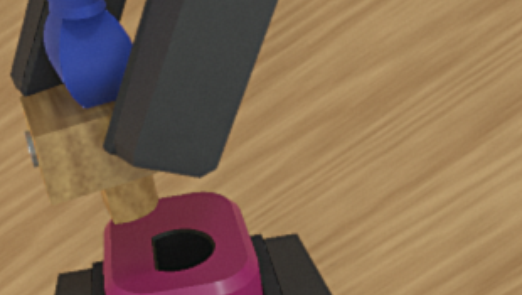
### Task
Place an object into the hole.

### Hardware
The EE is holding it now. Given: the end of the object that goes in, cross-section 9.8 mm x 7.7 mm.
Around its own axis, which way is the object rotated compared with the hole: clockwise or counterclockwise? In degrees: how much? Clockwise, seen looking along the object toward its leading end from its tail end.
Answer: 11.1 degrees counterclockwise
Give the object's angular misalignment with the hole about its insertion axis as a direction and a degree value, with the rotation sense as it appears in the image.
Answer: anticlockwise 11.1 deg
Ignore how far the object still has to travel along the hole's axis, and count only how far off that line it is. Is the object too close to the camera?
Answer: No.
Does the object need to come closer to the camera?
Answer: Yes.
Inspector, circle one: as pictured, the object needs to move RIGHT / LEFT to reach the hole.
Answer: Right
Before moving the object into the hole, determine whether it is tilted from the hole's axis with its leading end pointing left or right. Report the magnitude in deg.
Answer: 3.6 degrees right
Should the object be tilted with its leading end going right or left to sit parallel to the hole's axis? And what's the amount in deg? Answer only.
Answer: 3.6 degrees left
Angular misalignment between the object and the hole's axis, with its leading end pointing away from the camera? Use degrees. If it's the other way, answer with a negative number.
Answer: -5.2
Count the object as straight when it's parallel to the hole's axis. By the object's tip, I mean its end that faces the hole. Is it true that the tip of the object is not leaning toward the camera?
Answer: No
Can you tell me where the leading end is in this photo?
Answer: (126,208)
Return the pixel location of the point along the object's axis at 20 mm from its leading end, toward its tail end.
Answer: (95,81)
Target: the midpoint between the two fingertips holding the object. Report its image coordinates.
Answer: (97,128)
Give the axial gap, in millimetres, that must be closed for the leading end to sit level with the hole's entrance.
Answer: 6.4 mm
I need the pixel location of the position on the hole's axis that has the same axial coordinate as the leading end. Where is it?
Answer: (170,210)
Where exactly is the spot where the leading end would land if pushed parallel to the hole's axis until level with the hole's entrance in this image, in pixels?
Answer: (133,246)
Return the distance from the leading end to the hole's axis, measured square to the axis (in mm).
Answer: 6.8
